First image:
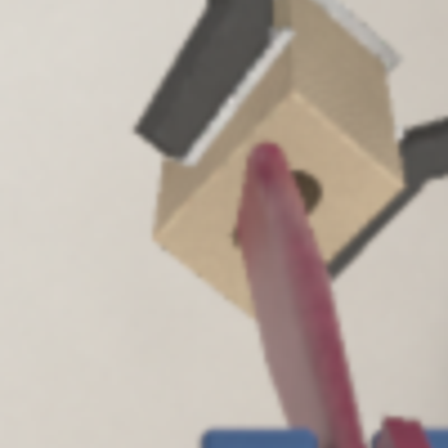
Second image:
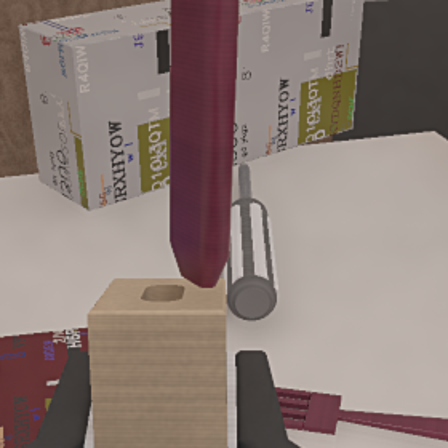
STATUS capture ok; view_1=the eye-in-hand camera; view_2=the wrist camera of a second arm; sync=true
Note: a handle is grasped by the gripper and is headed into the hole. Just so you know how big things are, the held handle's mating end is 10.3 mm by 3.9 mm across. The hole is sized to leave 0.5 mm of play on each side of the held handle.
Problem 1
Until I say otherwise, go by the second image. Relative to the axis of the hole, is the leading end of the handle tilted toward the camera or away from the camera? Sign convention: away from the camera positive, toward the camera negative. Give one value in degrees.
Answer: 10

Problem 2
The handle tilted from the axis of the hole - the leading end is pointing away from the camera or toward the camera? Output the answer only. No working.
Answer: Away

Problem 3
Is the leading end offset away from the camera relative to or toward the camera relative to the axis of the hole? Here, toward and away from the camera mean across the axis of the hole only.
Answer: Toward

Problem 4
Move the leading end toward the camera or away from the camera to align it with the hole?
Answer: Away

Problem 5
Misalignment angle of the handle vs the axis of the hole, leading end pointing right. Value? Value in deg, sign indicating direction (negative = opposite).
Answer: -2

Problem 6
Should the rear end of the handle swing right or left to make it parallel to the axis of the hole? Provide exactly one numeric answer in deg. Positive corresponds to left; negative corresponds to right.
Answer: 2

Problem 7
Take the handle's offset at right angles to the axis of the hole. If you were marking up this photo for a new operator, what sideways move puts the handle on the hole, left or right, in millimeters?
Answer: Left, 4.2 mm

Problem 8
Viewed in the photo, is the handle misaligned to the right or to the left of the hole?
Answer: Right

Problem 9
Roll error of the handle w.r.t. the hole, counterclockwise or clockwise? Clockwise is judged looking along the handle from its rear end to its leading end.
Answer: Counterclockwise

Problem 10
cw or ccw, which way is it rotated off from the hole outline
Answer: ccw
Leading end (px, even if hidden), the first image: x=258, y=182
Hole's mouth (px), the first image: x=276, y=214
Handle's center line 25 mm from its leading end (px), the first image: x=279, y=258
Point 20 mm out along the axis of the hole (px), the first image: x=276, y=306
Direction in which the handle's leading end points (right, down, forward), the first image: [-0.07, -0.41, 0.91]
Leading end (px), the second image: x=198, y=279
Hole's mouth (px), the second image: x=163, y=292
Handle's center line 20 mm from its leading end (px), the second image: x=201, y=106
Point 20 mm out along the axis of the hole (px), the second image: x=158, y=122
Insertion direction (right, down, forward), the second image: [0.00, 0.96, 0.29]
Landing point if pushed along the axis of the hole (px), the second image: x=198, y=295
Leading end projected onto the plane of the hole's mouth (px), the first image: x=258, y=174

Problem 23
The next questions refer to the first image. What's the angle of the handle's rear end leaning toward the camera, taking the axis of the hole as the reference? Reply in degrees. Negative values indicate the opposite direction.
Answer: 9
